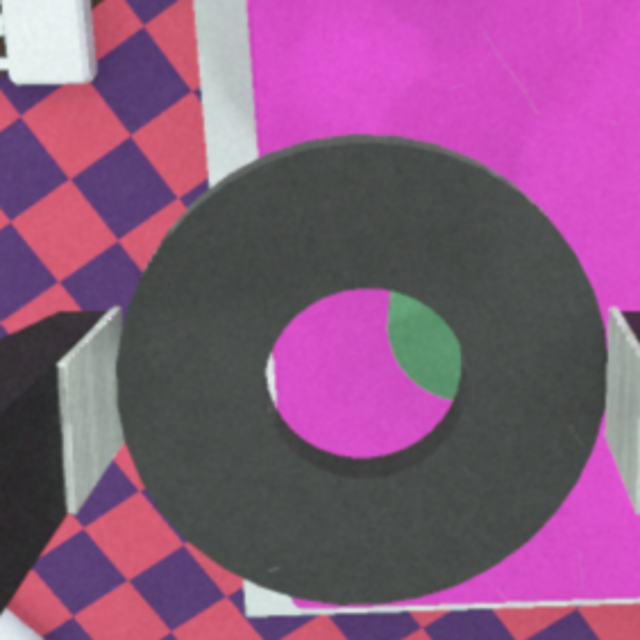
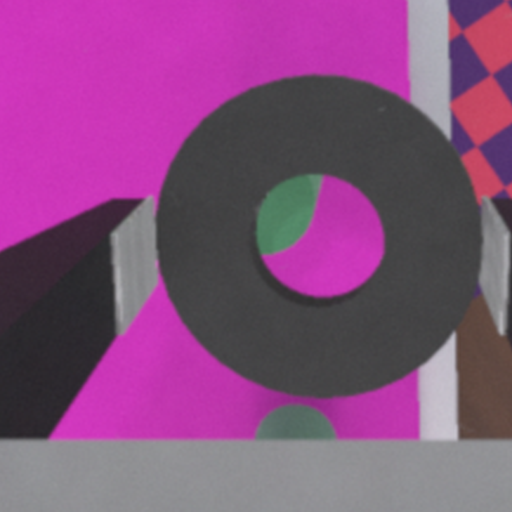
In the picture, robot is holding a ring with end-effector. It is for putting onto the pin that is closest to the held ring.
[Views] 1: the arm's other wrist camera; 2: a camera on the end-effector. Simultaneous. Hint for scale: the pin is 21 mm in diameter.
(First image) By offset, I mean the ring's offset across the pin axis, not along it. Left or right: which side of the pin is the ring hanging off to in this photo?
left
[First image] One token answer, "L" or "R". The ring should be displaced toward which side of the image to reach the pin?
R
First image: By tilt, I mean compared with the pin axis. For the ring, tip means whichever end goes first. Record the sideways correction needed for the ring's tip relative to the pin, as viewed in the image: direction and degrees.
Right, 5.5°
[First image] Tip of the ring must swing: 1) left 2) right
2
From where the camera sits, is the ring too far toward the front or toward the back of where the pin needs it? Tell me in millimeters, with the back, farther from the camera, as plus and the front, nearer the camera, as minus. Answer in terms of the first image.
-1 mm
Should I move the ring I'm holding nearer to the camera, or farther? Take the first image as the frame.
I should move it farther.
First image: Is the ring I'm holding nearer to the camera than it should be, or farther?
It's nearer than it should be.
